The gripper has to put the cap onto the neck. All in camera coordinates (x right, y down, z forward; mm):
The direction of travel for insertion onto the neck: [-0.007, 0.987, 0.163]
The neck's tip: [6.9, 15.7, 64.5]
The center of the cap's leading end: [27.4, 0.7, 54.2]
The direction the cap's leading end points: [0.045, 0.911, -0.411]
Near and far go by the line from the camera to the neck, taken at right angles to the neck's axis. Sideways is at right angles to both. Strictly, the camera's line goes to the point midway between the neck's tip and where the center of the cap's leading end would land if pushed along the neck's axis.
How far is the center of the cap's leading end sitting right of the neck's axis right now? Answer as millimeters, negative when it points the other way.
21.8

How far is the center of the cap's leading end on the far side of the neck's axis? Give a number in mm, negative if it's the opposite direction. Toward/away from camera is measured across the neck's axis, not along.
-1.5

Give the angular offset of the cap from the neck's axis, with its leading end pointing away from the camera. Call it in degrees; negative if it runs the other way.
-32

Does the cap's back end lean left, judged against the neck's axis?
yes
